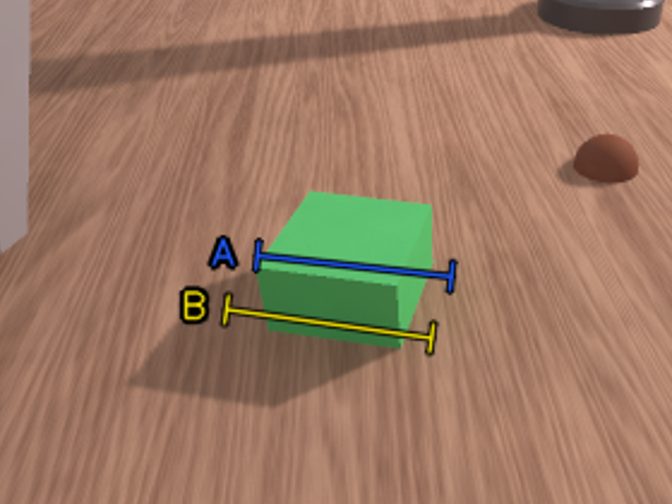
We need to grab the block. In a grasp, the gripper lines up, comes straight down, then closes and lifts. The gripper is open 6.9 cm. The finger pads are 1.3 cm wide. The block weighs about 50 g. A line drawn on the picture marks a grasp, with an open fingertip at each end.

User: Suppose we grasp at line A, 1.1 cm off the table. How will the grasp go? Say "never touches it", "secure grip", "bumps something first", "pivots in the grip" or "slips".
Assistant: secure grip
